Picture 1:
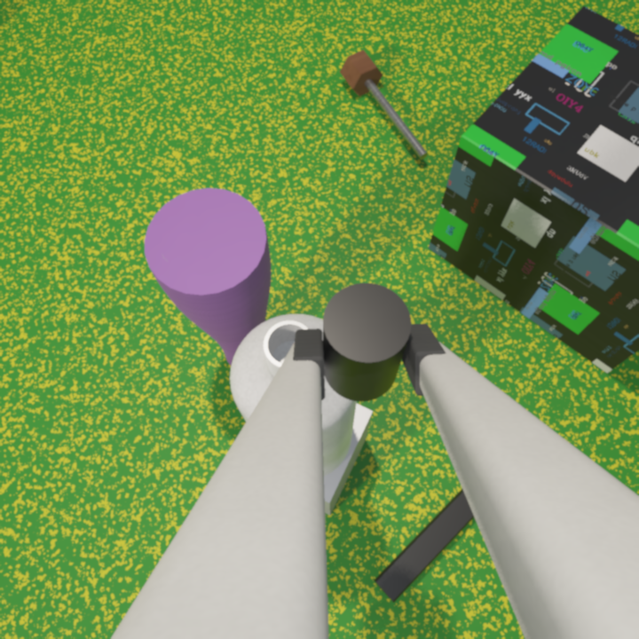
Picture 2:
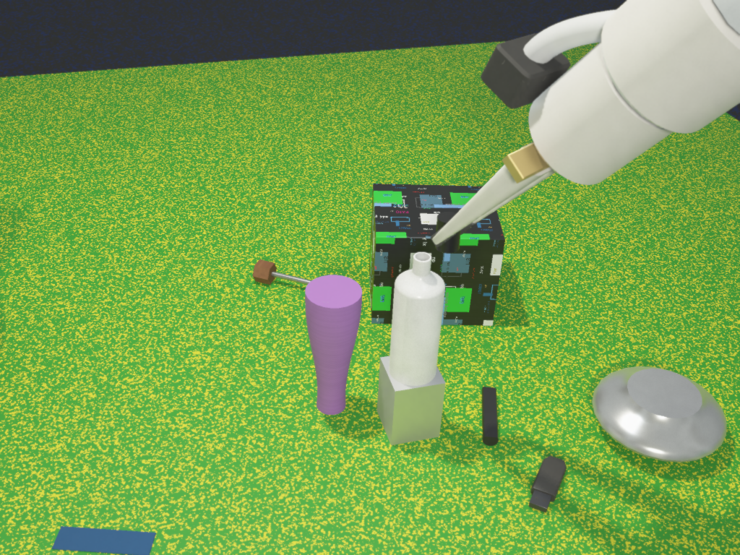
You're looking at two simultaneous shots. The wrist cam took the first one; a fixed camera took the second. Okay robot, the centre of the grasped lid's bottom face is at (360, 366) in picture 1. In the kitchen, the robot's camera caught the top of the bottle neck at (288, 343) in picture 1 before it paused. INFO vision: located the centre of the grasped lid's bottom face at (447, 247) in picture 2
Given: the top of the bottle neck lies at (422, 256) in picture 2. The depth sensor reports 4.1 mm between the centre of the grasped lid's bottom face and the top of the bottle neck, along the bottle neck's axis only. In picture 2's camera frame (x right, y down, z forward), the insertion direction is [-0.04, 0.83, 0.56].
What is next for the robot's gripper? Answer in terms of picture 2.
Swing the grasped lid's rear end 3° to the near side, pivoting on its lower end. Shift the grasped lid 15 mm left and 7 mm to the near side. Then slide it straight on.
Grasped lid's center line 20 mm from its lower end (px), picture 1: (366, 325)
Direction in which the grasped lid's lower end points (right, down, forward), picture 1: [0.00, 0.43, 0.90]
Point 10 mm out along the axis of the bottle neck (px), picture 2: (423, 243)
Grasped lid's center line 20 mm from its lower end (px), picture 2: (449, 219)
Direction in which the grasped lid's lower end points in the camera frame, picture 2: [-0.02, 0.86, 0.52]
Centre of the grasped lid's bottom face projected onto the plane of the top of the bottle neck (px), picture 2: (446, 253)
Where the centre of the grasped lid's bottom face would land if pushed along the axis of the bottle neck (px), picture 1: (359, 372)
